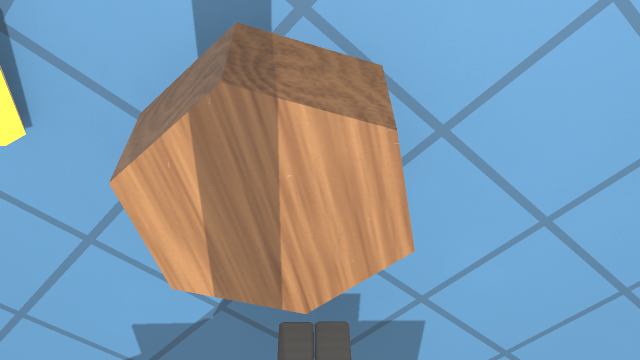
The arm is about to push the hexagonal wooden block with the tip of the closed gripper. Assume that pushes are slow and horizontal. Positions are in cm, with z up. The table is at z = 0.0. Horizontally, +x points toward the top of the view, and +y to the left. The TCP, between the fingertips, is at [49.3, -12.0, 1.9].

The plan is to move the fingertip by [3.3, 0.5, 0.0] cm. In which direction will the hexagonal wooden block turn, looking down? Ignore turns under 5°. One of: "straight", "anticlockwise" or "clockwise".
straight
